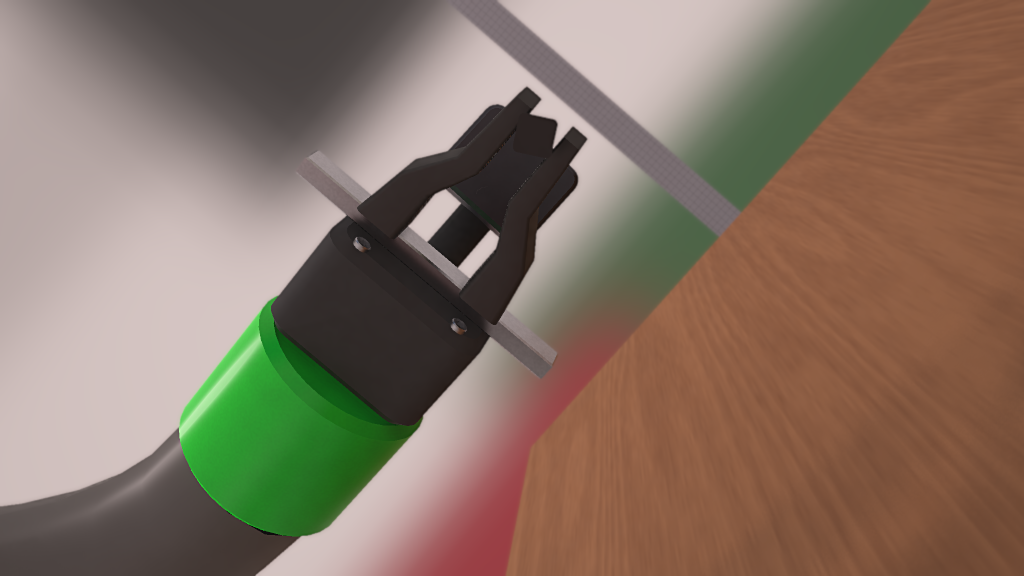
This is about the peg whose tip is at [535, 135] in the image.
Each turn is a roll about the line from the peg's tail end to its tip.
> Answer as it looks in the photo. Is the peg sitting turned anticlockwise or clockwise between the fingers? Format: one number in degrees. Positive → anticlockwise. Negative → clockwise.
28
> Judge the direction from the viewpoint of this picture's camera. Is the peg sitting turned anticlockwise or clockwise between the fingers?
Anticlockwise
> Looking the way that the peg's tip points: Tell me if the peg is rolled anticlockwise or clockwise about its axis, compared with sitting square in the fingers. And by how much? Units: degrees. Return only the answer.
28° clockwise
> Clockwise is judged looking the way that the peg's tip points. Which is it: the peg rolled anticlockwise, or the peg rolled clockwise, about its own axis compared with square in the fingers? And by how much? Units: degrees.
28° clockwise
